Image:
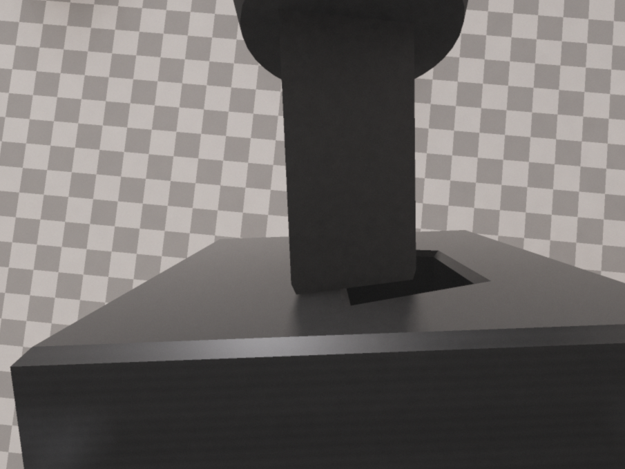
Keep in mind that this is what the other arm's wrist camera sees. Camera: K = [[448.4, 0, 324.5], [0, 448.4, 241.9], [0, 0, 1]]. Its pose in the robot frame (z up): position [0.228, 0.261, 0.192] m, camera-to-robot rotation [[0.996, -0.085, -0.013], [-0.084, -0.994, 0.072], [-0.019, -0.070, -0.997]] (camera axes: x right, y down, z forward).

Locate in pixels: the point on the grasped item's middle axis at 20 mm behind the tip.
[352, 68]
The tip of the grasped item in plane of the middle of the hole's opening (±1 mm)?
Yes
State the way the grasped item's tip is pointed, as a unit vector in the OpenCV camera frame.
[0.04, 0.99, 0.13]
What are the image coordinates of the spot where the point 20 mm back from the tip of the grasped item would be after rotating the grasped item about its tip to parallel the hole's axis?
[352, 68]
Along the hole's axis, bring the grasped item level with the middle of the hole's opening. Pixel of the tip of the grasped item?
[357, 266]
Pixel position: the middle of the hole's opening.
[397, 265]
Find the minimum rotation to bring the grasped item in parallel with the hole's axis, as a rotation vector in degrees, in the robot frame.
[0, 0, 0]
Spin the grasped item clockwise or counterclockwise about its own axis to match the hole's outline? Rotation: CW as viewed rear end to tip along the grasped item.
Counterclockwise
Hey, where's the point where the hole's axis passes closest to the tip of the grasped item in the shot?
[397, 263]
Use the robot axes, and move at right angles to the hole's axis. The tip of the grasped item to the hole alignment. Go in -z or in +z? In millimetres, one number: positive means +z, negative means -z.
0.1
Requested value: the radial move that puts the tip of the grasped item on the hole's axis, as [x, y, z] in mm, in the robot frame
[4.2, -0.2, 0.1]
